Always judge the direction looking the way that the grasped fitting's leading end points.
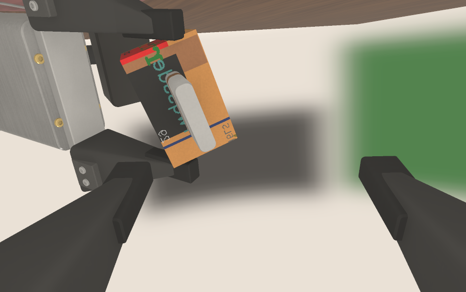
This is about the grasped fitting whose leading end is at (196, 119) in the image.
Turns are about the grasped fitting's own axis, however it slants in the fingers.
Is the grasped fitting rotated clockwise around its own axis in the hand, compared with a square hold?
Yes
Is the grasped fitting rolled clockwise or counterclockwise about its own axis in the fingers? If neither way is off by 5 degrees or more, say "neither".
Clockwise
